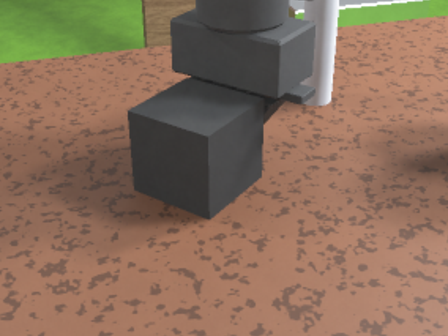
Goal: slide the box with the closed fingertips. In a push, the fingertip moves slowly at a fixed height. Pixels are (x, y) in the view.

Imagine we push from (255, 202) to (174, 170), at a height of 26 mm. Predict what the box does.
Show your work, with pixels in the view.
In the view, it goes mostly left.
The center of mass is at (197, 145). Projected to the push's height, it's at (198, 149).
The push's line passes below the center of mass.
Pushing left, below the center of mass, turns it clockwise.
Answer: It slides, and turns clockwise by about 45° (seen from above).
